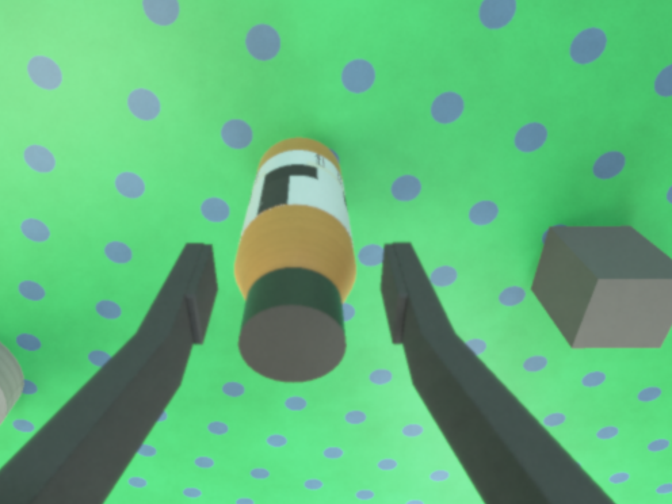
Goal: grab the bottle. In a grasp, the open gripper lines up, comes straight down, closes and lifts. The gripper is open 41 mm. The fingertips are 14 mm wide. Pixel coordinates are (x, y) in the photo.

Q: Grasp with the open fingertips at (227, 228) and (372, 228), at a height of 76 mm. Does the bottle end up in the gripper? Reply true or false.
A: false
